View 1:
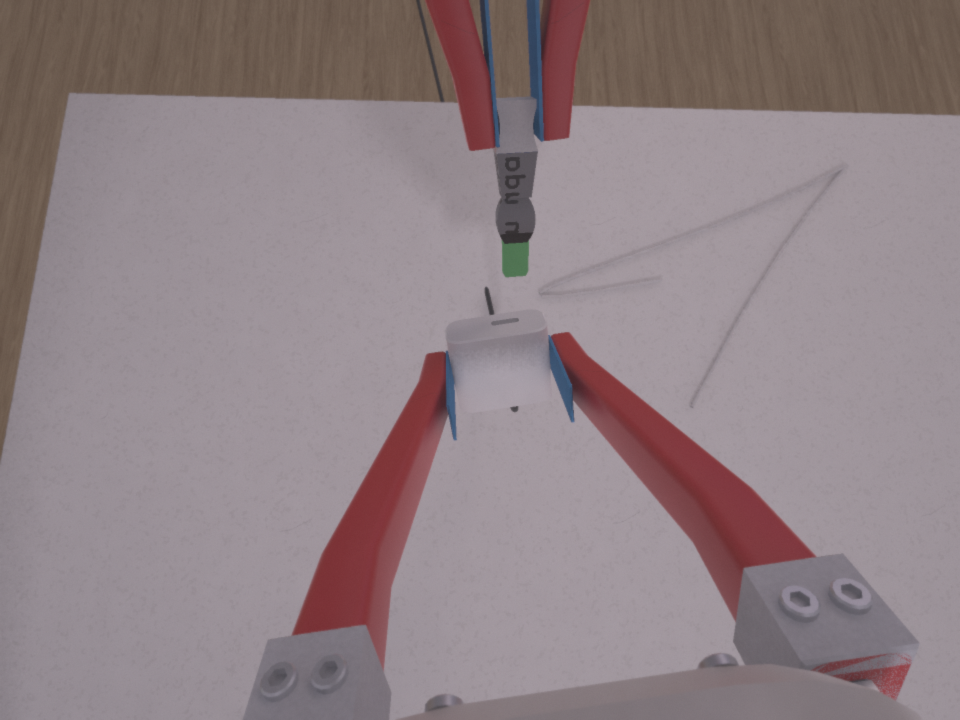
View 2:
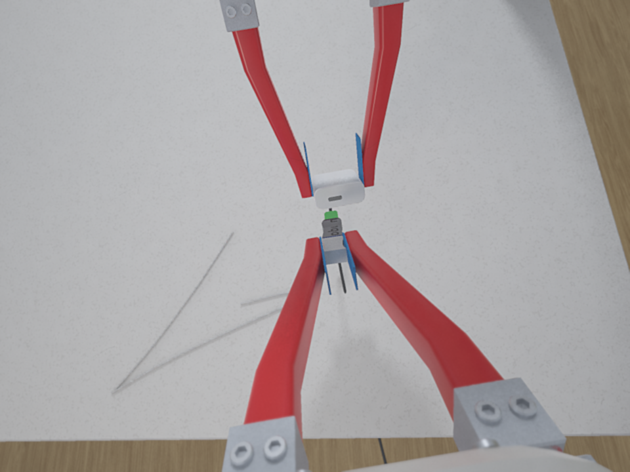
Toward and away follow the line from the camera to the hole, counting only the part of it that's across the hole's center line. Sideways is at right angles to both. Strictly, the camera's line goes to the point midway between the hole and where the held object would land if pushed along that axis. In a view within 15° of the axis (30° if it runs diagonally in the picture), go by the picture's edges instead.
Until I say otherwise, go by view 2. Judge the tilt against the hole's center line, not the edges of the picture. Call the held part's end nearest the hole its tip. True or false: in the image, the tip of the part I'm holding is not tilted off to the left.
True
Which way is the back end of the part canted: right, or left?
It's canted left.
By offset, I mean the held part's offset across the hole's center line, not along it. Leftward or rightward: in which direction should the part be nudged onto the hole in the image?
Rightward
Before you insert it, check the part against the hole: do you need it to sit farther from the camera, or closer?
Closer
